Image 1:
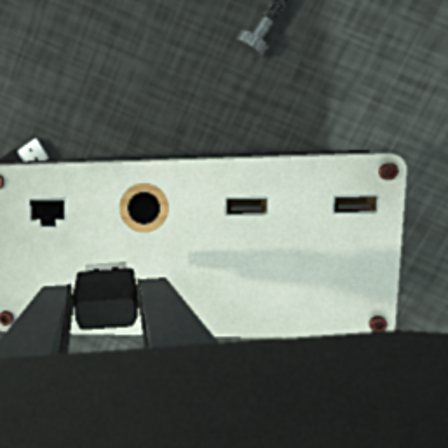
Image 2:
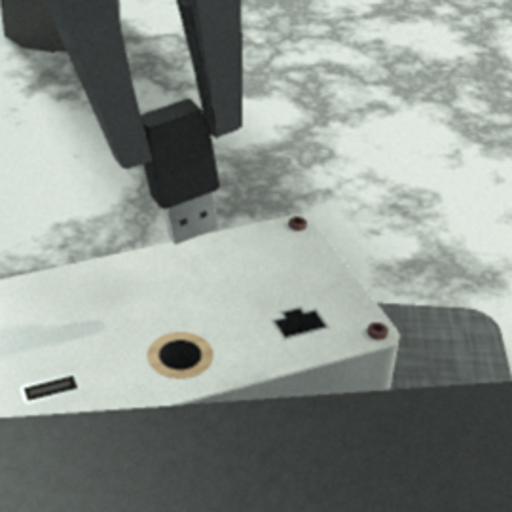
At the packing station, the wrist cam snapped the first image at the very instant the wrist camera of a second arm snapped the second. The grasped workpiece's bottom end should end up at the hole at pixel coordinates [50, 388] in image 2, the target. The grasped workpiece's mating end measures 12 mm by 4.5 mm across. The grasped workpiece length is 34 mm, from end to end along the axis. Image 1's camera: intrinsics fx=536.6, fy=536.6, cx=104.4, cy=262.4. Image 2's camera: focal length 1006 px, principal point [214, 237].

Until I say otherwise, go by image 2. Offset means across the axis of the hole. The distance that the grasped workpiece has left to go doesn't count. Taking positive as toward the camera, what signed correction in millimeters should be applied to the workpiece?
+26.2 mm
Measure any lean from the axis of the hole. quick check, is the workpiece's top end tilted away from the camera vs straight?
yes
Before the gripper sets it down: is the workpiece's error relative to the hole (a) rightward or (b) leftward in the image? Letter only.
a
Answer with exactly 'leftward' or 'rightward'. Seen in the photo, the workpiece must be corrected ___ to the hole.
leftward
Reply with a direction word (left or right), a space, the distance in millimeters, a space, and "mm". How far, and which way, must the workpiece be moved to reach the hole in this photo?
left 36.1 mm
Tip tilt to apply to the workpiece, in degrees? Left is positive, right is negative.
+10°
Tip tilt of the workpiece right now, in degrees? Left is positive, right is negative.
-10°
